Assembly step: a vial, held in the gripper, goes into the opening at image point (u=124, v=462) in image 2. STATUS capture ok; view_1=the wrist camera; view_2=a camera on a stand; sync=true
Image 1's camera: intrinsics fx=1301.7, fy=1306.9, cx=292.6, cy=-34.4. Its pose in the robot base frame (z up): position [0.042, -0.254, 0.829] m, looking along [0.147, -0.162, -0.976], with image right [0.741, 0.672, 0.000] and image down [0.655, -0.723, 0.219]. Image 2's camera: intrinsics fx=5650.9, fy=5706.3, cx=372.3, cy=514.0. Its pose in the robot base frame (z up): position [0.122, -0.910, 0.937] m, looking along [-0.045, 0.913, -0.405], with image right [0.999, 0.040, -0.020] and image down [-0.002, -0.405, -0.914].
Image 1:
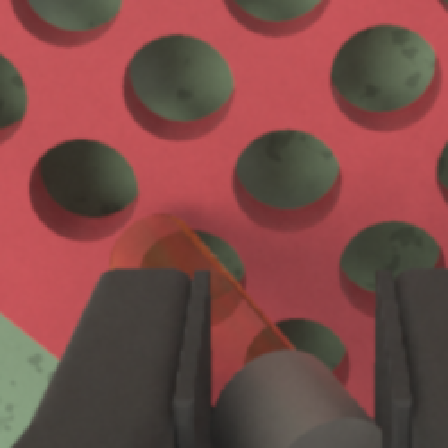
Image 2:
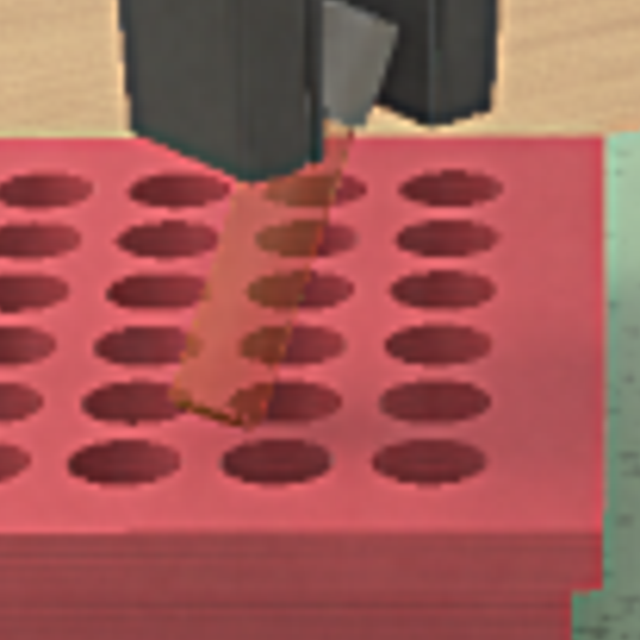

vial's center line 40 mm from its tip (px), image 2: (321, 79)
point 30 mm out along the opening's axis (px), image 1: (36, 308)
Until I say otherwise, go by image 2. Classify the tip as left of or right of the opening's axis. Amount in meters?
right, 0.0104 m
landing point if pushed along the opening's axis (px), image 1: (156, 235)
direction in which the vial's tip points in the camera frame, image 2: [-0.31, 0.94, 0.14]
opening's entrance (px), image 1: (83, 190)
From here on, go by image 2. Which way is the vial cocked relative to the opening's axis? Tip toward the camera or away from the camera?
toward
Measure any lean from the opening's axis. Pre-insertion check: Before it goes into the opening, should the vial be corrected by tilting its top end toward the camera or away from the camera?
Its top end should be tilted 14.5° toward the camera.
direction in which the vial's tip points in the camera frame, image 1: [-0.41, -0.22, 0.88]
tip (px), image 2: (213, 414)
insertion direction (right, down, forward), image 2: [0.02, 0.91, 0.40]
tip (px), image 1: (151, 254)
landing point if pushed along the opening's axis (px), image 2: (215, 456)
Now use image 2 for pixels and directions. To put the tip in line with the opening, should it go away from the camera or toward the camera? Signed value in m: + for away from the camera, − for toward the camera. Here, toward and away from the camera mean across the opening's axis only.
-0.0006
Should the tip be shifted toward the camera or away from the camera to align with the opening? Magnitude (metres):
toward, 0.0006 m
